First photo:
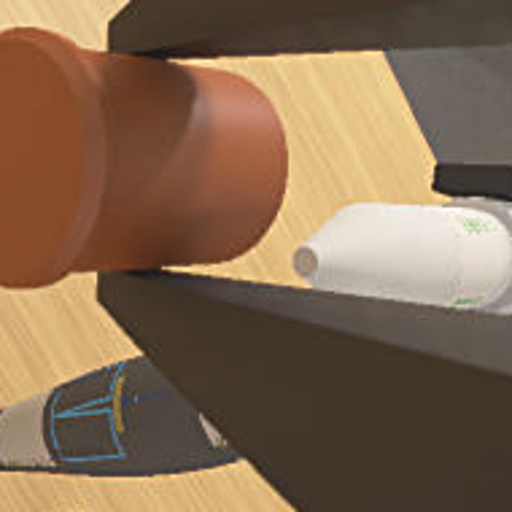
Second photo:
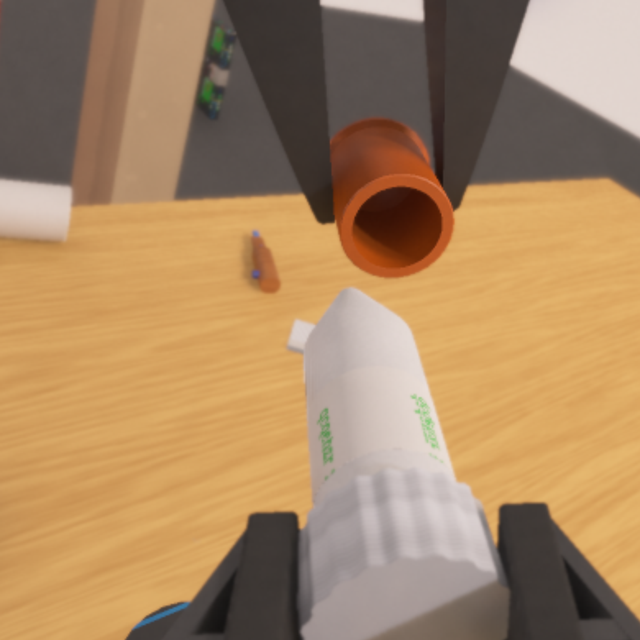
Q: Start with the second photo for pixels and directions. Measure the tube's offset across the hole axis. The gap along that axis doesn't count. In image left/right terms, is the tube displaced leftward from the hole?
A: Yes

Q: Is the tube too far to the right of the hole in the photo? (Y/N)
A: N
